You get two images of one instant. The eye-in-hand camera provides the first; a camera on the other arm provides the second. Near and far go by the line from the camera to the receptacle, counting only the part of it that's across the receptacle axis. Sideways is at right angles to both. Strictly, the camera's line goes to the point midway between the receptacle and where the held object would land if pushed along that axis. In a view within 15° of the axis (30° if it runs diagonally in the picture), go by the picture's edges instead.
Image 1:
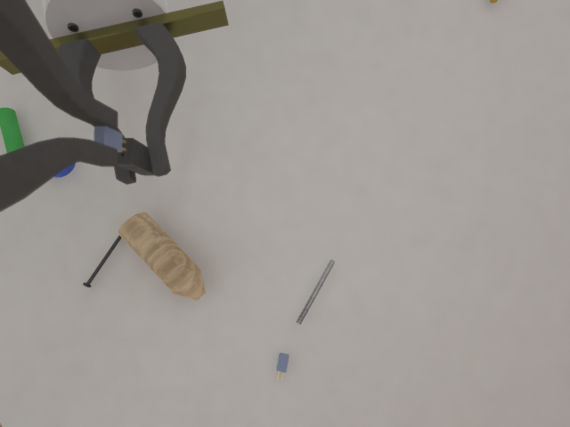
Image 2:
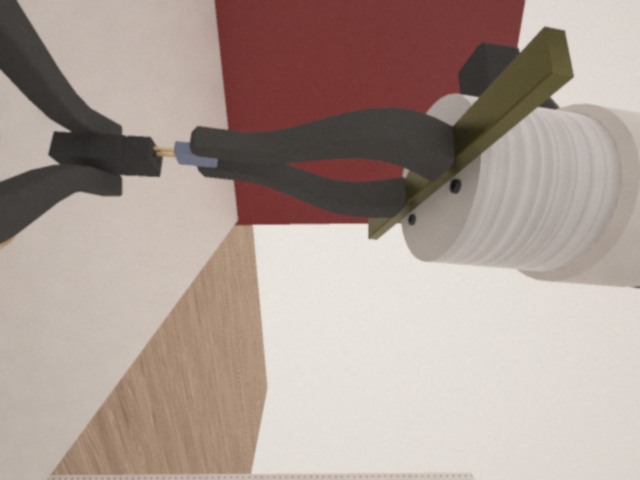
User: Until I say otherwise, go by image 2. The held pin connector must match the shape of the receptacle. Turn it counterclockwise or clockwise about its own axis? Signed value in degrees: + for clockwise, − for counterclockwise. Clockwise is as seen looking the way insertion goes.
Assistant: 0

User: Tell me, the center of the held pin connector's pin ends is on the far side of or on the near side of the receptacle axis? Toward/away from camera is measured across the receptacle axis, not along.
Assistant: near side

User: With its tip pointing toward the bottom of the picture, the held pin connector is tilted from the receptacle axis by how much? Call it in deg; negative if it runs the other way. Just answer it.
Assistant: -2
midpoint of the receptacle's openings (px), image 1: [122, 150]
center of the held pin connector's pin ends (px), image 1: [125, 146]
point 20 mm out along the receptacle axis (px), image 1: [96, 137]
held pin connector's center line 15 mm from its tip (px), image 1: [106, 138]
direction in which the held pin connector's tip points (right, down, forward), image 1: [0.00, -0.01, 1.00]
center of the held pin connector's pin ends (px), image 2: [155, 151]
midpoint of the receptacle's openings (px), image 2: [156, 157]
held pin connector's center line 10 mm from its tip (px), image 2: [186, 153]
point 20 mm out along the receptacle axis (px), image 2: [216, 160]
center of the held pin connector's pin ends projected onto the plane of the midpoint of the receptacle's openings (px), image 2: [154, 151]
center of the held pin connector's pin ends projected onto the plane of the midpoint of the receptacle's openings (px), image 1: [125, 146]
